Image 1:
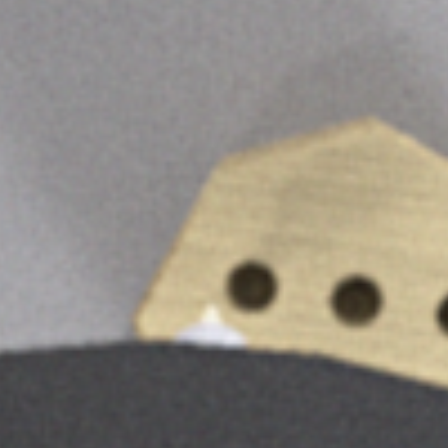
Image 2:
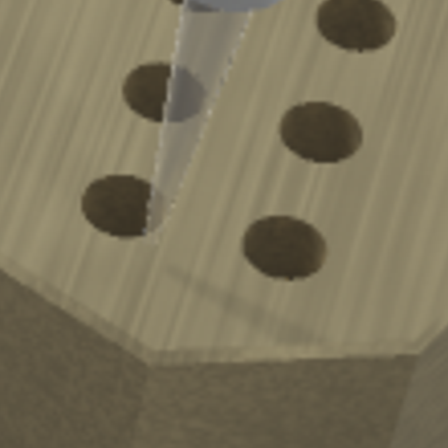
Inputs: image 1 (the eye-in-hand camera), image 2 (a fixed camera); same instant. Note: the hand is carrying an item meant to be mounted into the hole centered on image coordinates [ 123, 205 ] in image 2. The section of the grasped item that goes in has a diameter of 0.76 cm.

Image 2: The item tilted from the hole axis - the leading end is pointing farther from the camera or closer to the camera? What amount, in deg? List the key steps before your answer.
If it were straight, the item would be seen about 43° from end-on
It's seen about 46° from end-on
Its rear end leans 46 - 43 = 3° farther from the camera, so its leading end points closer to the camera
Answer: closer, 3 degrees
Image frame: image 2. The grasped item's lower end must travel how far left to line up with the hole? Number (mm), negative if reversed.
+3.6
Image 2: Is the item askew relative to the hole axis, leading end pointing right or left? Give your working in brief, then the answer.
Leading end at (150, 240)
30 mm back along its center line: (210, 28)
If it were straight, that would be at (193, 33)
The difference has a component of 15.9 px right
At about 10.08 px/mm, that's 15.9 / 10.08 = 1.6 mm
Its rear end leans asin(1.6 / 30) = 3° that way, so its leading end points left
Answer: left
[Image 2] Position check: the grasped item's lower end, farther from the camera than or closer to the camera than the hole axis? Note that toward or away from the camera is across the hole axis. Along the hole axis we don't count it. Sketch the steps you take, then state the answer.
Leading end at (150, 240), hole at (123, 205)
Gap along the axis ≈ 2.5 mm
Pushed straight in, it lands at (147, 256)
Its miss has a component of 45.6 px closer to the camera
Scale that way ≈ 6.88 px/mm
Offset = 45.6 / 6.88 = 6.6 mm
Answer: closer
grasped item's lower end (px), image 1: (211, 309)
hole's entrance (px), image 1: (251, 287)
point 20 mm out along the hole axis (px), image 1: (248, 306)
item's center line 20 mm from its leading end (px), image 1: (209, 337)
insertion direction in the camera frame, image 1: [0.07, -0.23, 0.97]
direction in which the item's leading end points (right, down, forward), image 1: [0.03, -0.28, 0.96]
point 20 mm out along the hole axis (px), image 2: (150, 71)
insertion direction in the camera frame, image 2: [-0.03, 0.52, 0.86]
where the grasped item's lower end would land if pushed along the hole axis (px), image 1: (212, 307)
